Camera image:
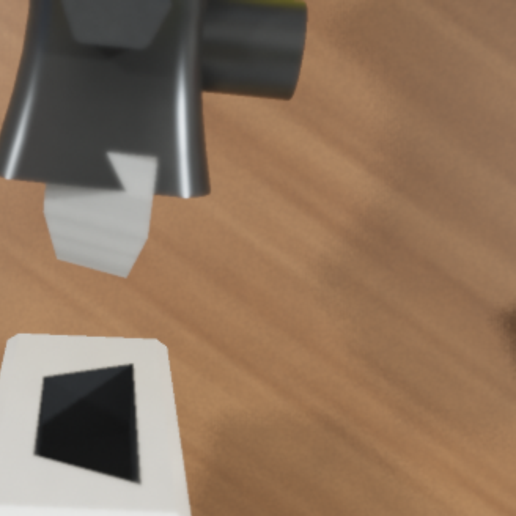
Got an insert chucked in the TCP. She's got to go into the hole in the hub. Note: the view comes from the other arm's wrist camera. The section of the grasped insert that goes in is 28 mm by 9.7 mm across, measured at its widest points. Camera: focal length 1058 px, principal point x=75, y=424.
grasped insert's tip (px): x=95, y=241
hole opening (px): x=87, y=414
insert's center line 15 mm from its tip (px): x=110, y=91
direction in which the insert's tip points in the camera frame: [-0.09, 0.88, 0.47]
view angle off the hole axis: 64°
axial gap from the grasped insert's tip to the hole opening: 16.7 mm
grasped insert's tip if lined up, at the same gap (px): x=94, y=260
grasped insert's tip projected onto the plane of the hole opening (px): x=89, y=390

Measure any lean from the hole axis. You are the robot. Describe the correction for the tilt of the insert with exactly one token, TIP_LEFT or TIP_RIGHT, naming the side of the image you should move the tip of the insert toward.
TIP_RIGHT

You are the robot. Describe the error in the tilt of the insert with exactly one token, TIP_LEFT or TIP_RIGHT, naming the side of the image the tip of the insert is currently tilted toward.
TIP_LEFT

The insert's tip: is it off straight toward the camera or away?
Away, by 2°.

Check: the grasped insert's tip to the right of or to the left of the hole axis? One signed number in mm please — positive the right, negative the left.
0.0

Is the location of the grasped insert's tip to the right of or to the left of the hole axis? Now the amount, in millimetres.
0.0 mm

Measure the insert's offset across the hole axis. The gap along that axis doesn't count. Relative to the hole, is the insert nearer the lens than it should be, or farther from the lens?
Farther

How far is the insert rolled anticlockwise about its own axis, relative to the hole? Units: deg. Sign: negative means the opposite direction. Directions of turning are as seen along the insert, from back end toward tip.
-3
